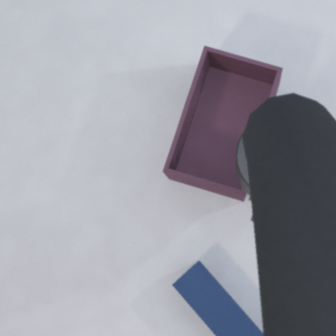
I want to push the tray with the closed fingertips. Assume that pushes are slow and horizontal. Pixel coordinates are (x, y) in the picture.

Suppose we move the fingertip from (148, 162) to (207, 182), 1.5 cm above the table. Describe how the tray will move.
It slides, and turns counterclockwise by about 30° (seen from above).
